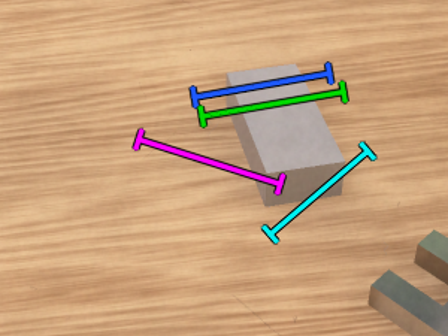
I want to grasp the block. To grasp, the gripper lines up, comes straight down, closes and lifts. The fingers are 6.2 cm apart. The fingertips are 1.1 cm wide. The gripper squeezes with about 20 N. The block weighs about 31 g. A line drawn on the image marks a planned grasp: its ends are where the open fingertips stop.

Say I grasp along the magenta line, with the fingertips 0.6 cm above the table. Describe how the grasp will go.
A finger hits the block on the way in.
